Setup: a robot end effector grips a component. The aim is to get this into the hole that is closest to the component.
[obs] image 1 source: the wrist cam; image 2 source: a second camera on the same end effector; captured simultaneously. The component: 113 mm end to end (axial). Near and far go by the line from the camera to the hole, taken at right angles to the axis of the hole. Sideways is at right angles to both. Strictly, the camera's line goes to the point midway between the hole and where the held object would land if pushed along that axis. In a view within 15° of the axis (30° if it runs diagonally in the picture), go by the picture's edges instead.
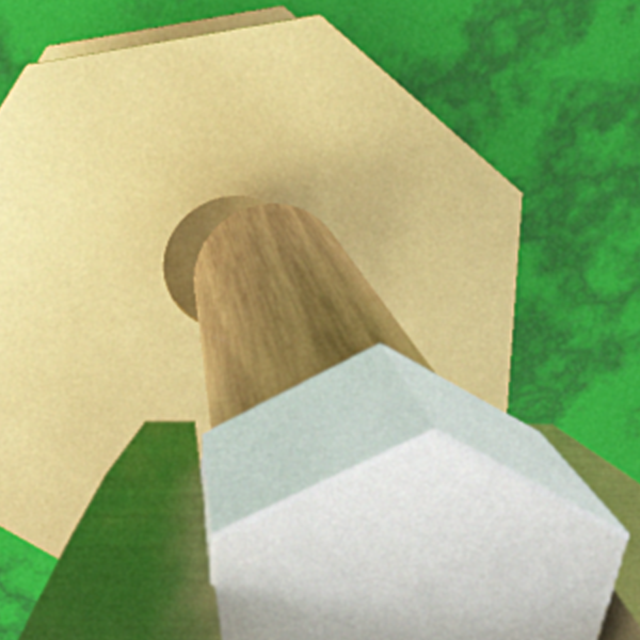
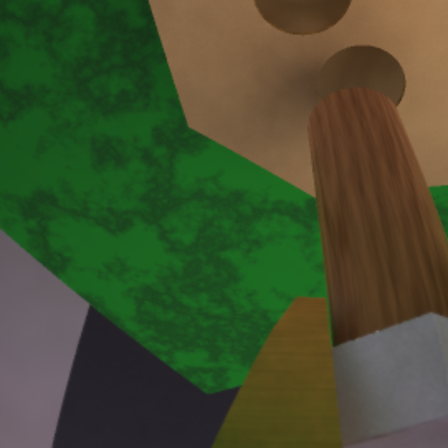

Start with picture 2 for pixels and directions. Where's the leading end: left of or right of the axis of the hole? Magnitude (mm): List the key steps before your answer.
Leading end at (353, 125), hole at (361, 86)
Gap along the axis ≈ 21.7 mm
Pushed straight in, it lands at (347, 97)
Its miss has a component of 16.7 px left
Scale that way ≈ 2.65 px/mm
Offset = 16.7 / 2.65 = 6.3 mm
So: Left, 6.3 mm
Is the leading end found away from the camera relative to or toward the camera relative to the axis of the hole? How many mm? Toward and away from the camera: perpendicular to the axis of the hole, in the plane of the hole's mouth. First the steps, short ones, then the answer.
Picture 2: leading end at (353, 125), hole at (361, 86)
Picture 1: leading end at (267, 275), hole at (232, 265)
Let g be the gap along the axis, d the offset away from picture 2's camera, and s the offset to the right in picture 2
s ≈ -6.3 mm
In picture 2 it looks 12.2 mm out along the axis: 0.45 g + 0.89 d + 0.03 s = 12.2
In picture 1 it looks 4.6 mm out along the axis: 0.33 g - 0.94 d - 0.05 s = 4.6
Solving: g = 21.6 mm, d = 3.0 mm
So: Away, 3.0 mm
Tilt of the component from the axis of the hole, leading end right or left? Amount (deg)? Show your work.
Leading end at (353, 125)
50 mm back along its center line: (379, 225)
If it were straight, that would be at (374, 220)
The difference has a component of 3.8 px right
At about 3.76 px/mm, that's 3.8 / 3.76 = 1.0 mm
Its back end leans asin(1.0 / 50) = 1° that way, so its leading end points left
So: Left, 1°
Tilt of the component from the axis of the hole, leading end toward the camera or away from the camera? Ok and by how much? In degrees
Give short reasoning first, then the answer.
If it were straight, the component would be seen about 31° from end-on
It's seen about 33° from end-on
Its back end leans 33 - 31 = 2° away from the camera, so its leading end points toward the camera
So: Toward, 2°
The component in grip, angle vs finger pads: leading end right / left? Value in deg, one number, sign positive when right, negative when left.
-2
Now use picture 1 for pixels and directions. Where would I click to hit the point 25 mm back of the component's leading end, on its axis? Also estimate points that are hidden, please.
(282, 313)
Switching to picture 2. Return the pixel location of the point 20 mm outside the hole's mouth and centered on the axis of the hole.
(369, 111)
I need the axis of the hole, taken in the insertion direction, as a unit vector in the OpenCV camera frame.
[0.00, -0.77, 0.64]
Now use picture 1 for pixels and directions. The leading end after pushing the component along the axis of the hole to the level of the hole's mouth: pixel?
(254, 245)
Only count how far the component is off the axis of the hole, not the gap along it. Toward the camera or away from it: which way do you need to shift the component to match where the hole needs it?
Away
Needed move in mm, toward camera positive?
-2.4 mm
